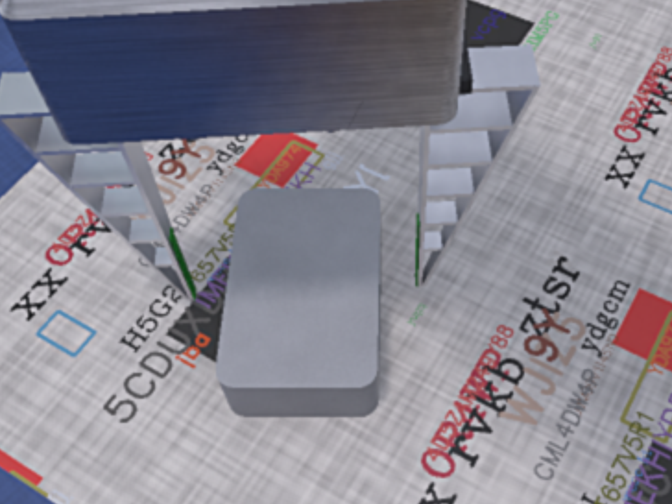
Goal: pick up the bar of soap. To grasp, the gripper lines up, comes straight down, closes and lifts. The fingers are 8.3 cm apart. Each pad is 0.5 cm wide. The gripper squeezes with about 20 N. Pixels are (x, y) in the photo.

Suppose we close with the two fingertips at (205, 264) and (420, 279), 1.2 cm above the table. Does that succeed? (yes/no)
yes
